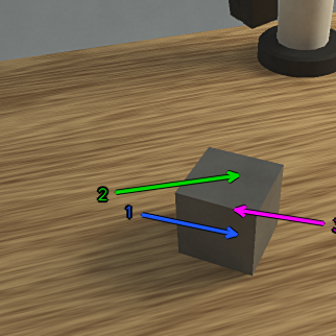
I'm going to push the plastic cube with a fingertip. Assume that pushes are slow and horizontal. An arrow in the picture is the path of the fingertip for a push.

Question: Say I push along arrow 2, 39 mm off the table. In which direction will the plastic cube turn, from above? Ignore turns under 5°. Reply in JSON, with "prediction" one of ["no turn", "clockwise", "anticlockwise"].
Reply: {"prediction": "clockwise"}
